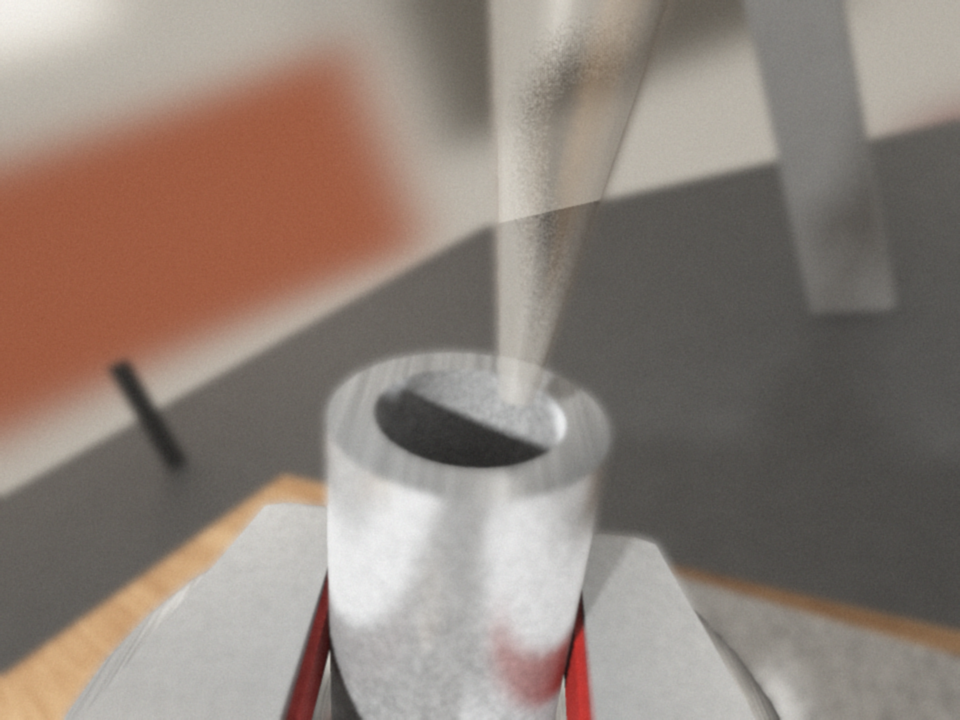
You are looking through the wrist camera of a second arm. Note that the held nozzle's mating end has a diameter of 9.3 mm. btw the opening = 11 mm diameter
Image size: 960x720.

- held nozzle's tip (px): x=516, y=398
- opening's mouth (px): x=470, y=412
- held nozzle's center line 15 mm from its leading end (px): x=562, y=105
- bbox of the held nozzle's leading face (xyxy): [499, 391, 533, 405]
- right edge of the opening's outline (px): x=565, y=423
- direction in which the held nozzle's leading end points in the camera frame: [-0.13, 0.94, 0.32]
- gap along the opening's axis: 2 mm
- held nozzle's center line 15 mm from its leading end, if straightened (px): x=553, y=104
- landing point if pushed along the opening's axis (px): x=512, y=431

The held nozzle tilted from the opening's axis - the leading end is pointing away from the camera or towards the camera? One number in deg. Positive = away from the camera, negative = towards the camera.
-6.7

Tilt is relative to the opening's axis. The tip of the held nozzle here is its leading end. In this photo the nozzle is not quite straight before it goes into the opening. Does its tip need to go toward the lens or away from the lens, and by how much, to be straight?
Away from the lens, 6.7°

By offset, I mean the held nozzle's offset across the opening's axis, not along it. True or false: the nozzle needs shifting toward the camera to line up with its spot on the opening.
False

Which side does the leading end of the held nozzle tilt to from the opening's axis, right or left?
left
